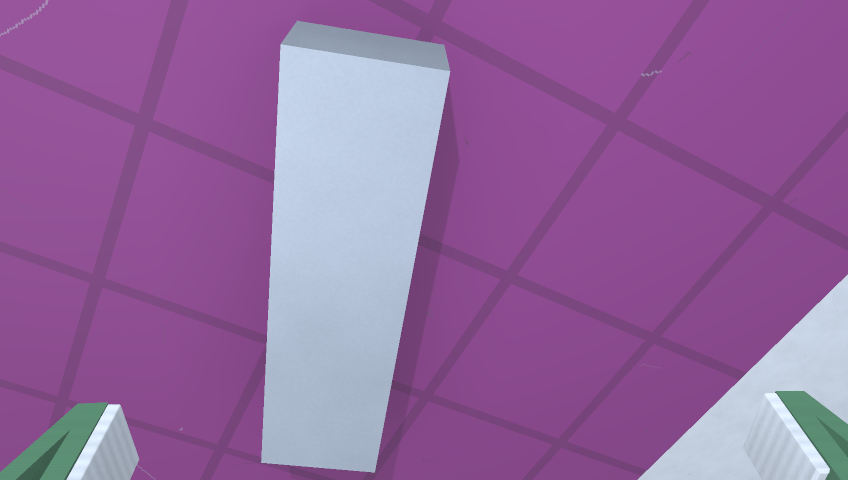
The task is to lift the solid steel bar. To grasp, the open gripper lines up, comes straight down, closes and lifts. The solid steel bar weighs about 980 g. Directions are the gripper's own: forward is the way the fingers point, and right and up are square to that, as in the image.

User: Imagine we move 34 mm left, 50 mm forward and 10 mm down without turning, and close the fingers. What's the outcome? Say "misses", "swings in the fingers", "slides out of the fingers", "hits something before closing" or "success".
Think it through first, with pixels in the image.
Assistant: Open fingertips: [79, 302] and [511, 297]
Their height above the table: 37 mm
Way in: clear.
Between the pads: nothing. They close 13 mm short of it.
Answer: misses
